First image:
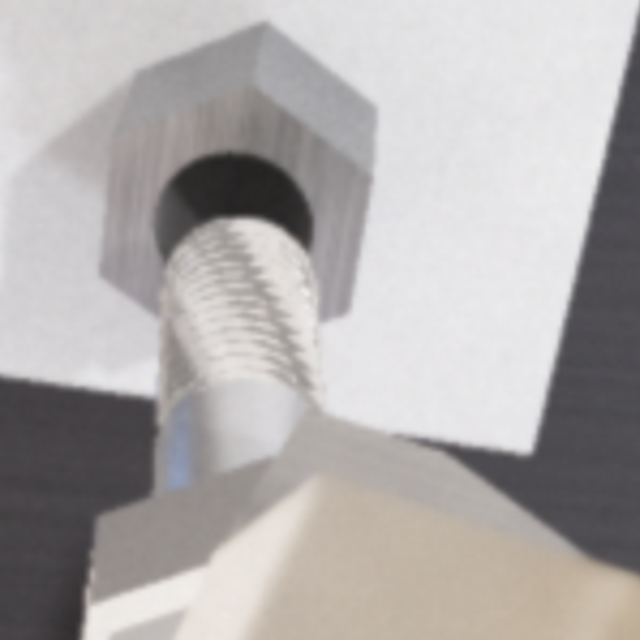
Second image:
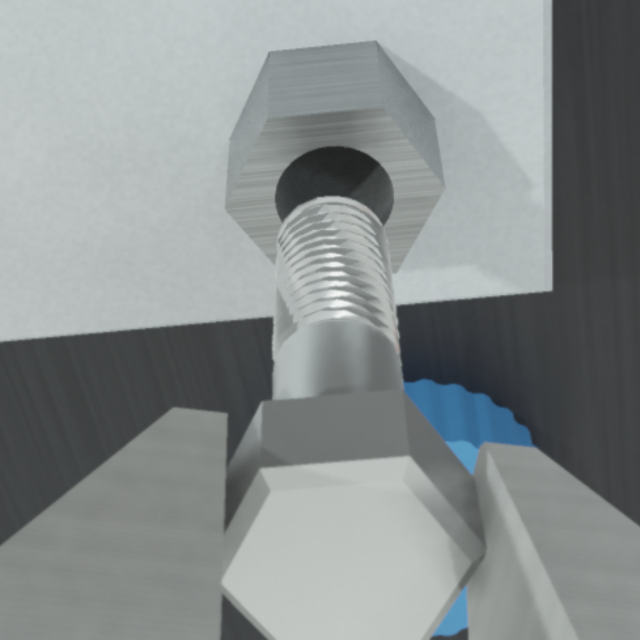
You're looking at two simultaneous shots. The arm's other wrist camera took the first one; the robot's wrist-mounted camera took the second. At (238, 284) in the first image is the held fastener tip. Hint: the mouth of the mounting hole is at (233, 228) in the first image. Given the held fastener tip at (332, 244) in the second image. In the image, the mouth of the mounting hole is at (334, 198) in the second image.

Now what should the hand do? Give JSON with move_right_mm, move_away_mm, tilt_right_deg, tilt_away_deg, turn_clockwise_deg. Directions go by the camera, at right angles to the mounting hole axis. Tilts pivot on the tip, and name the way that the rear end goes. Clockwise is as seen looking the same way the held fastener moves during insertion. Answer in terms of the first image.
{"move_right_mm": -1.1, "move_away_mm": 0.4, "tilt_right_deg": -5, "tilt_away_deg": 0, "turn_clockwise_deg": 0}
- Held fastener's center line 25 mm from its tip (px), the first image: (243, 491)
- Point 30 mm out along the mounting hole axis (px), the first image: (188, 442)
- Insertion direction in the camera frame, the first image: [0.08, -0.54, 0.84]
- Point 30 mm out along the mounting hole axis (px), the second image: (342, 400)
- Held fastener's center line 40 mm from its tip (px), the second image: (344, 529)
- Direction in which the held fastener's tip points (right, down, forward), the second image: [-0.01, -0.56, 0.83]
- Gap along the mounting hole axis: 9.5 mm
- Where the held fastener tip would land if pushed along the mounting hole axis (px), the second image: (330, 189)
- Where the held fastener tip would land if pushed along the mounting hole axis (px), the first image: (249, 226)
